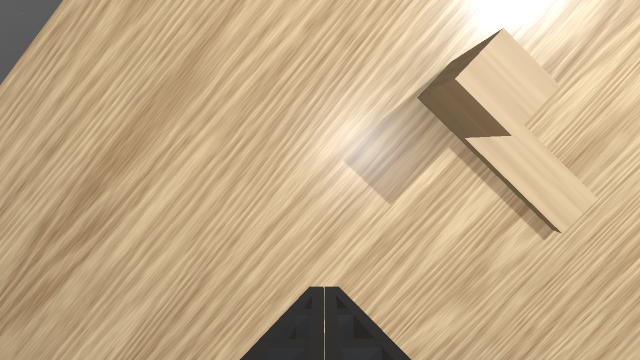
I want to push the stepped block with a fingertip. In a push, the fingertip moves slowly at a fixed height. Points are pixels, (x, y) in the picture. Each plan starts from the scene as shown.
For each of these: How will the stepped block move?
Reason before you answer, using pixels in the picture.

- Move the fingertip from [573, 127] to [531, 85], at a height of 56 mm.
Center of mass: [491, 115]
Looking along the push, its line passes 14 mm right of the center of mass.
Pushing on the right turns it counterclockwise.
Answer: It slides, and turns counterclockwise by about 15° (seen from above).

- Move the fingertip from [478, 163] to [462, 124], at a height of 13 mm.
Center of mass: [491, 115]
Looking along the push, its line passes 14 mm left of the center of mass.
Pushing on the left turns it clockwise.
Answer: It slides, and turns clockwise by about 15° (seen from above).
